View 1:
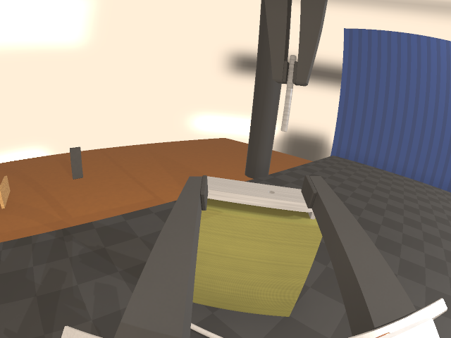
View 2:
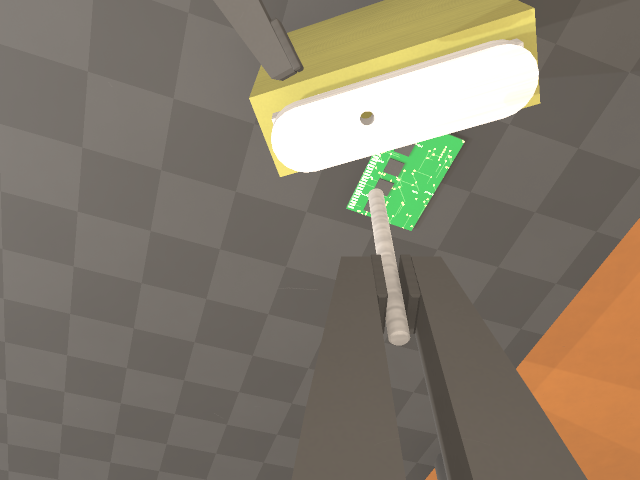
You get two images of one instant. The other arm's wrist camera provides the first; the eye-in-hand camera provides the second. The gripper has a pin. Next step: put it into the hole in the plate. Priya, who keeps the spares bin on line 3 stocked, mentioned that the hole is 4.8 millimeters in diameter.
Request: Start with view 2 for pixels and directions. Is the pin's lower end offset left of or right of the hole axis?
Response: left
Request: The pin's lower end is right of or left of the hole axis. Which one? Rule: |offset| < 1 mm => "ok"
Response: left
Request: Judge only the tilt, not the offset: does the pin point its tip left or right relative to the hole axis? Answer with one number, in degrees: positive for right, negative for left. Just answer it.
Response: 1.2
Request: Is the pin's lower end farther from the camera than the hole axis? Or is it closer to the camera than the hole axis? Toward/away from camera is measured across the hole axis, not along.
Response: farther
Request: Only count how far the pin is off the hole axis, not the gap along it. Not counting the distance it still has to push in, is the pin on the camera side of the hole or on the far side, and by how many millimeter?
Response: On the far side, 6.5 mm.
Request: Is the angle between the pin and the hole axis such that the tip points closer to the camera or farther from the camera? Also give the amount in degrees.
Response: closer, 4.4°
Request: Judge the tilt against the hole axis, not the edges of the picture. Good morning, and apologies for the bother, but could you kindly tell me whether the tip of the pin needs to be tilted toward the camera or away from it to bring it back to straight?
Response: Away
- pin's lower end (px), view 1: [283, 131]
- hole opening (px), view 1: [271, 192]
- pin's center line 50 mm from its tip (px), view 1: [293, 56]
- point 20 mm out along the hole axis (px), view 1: [276, 162]
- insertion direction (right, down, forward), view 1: [-0.09, 0.95, 0.29]
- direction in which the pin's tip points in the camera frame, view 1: [-0.13, 0.97, 0.22]
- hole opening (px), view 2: [367, 118]
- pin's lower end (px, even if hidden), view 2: [375, 194]
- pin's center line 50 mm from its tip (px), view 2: [399, 336]
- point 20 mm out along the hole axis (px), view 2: [372, 142]
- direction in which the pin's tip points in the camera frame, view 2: [0.00, -0.62, 0.78]
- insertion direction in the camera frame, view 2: [0.00, -0.56, 0.83]
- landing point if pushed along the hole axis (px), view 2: [364, 138]
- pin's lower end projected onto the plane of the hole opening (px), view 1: [274, 189]
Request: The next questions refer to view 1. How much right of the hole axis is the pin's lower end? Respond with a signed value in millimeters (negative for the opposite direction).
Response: 2.0
